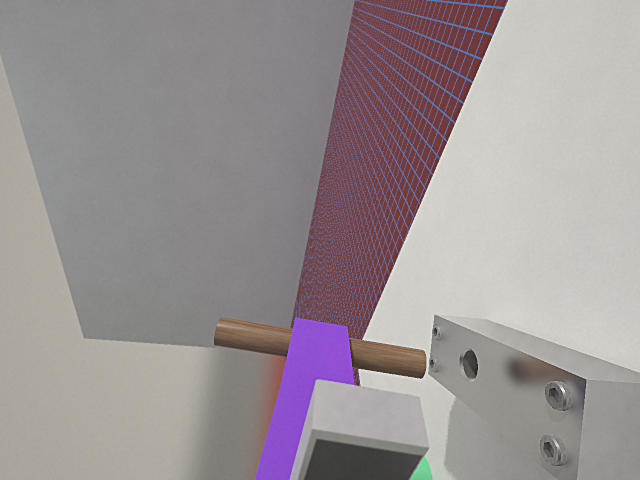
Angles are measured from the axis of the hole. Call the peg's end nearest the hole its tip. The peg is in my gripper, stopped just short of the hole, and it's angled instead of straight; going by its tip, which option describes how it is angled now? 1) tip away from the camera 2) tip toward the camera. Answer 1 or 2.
2
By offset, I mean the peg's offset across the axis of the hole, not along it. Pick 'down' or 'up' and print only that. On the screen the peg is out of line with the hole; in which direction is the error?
down
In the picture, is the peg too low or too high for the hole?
It's too low in the picture.
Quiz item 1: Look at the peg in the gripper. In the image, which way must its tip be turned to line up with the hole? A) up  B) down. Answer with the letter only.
A
